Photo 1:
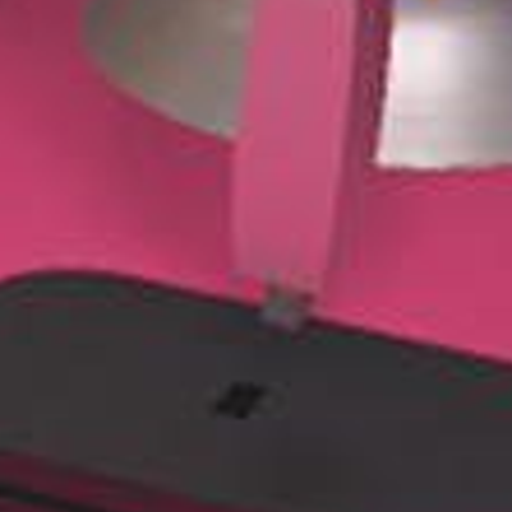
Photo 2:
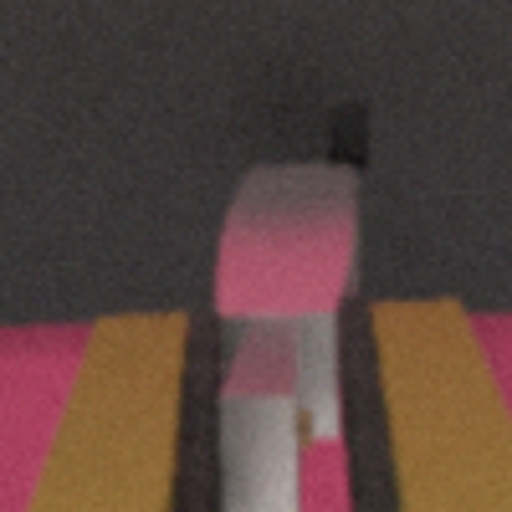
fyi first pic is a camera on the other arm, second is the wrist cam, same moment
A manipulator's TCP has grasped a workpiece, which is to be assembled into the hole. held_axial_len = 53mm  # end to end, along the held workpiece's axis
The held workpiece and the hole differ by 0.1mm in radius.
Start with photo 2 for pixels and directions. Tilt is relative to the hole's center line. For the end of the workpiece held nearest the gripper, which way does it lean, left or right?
left
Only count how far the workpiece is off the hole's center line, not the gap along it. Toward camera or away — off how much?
2 mm away from the camera.
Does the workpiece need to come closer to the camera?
Yes.
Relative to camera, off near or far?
Far
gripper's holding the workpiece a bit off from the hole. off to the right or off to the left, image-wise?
to the left
